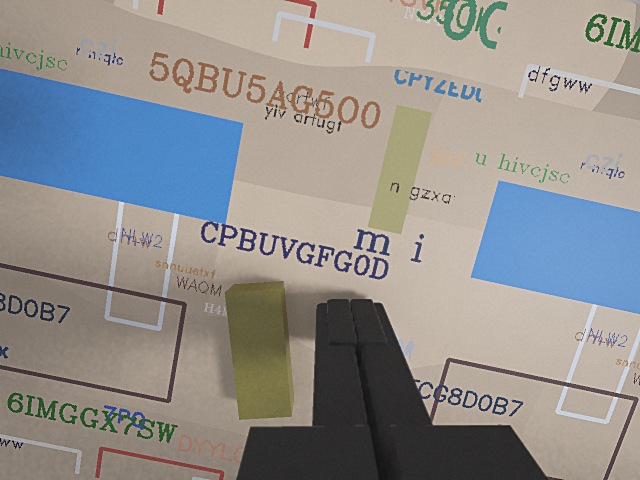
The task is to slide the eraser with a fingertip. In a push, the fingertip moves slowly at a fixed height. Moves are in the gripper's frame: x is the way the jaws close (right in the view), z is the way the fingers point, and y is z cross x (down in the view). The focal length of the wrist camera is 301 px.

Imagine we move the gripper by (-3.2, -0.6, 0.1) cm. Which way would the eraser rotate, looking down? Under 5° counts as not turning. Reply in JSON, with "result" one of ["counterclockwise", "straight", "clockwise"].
{"result": "counterclockwise"}

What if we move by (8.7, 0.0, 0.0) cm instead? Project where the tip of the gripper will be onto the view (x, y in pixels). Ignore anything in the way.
(574, 320)
